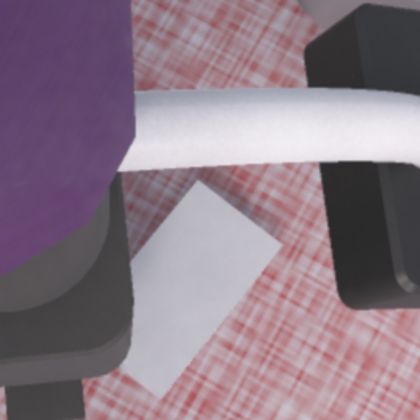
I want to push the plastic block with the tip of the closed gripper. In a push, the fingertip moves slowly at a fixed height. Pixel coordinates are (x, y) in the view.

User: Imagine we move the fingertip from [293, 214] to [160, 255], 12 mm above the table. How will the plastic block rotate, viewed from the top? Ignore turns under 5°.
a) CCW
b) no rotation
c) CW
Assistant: a
